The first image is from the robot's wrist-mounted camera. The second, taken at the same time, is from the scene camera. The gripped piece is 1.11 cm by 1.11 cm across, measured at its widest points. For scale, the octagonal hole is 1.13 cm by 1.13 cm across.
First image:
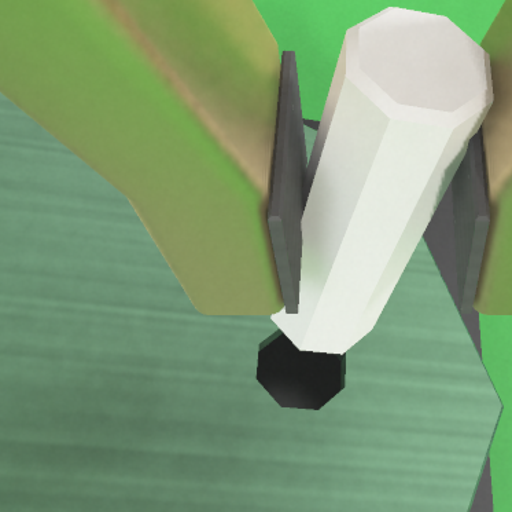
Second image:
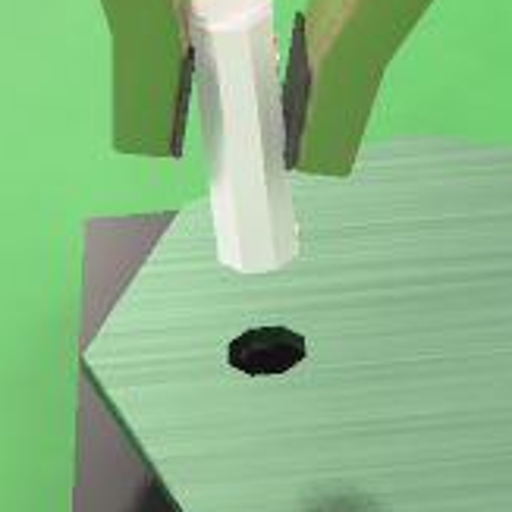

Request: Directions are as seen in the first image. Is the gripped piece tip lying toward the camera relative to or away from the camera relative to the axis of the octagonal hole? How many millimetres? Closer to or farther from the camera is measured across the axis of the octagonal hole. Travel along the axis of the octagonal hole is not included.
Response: toward, 0.6 mm
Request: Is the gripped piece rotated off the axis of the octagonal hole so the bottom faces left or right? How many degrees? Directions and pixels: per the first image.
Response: 0 degrees
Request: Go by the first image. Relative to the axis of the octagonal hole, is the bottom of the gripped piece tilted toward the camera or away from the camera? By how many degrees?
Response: 0 degrees
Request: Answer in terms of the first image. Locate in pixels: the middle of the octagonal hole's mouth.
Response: (302, 365)
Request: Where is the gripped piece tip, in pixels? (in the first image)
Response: (321, 308)
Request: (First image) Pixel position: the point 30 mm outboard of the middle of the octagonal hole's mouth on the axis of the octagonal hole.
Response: (351, 245)
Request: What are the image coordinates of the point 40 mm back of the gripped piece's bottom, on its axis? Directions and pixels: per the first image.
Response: (420, 62)
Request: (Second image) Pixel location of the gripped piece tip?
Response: (258, 252)
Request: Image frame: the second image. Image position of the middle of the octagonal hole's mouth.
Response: (266, 350)
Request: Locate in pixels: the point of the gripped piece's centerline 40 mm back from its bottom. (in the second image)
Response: (229, 5)
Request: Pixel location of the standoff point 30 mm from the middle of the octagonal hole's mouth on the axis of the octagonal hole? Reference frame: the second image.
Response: (245, 178)
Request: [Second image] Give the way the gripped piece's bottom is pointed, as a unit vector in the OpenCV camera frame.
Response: [0.04, 0.78, 0.63]
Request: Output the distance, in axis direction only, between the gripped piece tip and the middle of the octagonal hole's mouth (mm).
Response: 17.0 mm
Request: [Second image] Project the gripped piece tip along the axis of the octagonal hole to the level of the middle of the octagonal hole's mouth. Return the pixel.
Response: (270, 348)
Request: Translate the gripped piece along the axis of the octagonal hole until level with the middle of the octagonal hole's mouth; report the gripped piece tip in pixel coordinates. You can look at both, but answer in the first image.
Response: (297, 368)
